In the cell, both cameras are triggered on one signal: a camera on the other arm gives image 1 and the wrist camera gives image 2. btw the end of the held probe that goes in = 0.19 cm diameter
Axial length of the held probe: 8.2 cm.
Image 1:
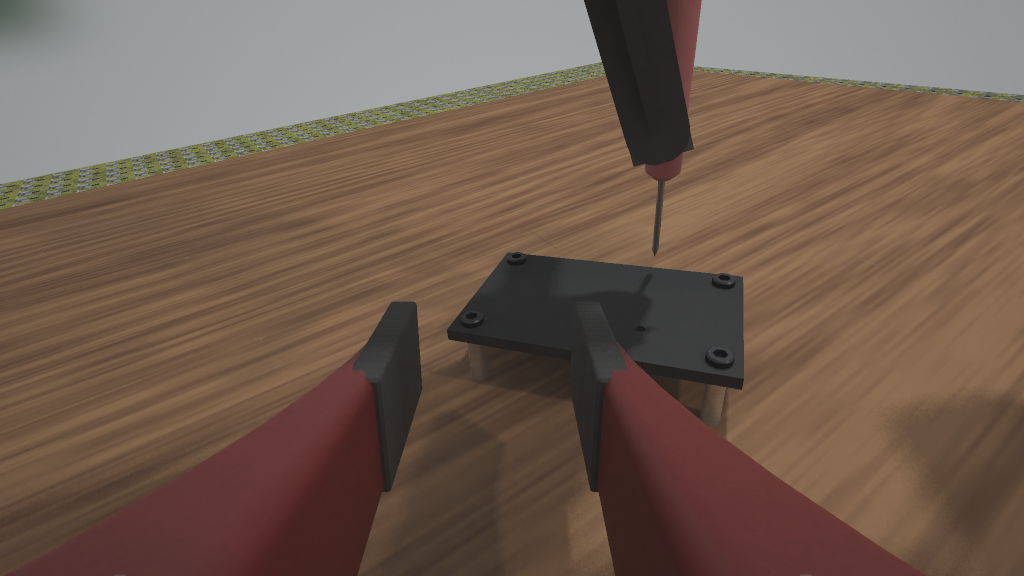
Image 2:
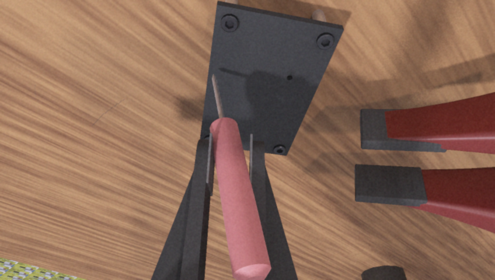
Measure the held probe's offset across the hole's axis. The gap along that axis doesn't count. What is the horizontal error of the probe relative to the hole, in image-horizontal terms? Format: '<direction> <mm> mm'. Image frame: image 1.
right 2.6 mm

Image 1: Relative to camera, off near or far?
Far

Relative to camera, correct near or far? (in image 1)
Near

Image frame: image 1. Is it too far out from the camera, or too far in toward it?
Too far out from the camera, 32.2 mm.

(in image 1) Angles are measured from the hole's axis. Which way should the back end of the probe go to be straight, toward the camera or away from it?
Away from the camera, by 11°.

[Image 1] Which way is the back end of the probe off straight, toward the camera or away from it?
Toward the camera, by 11°.
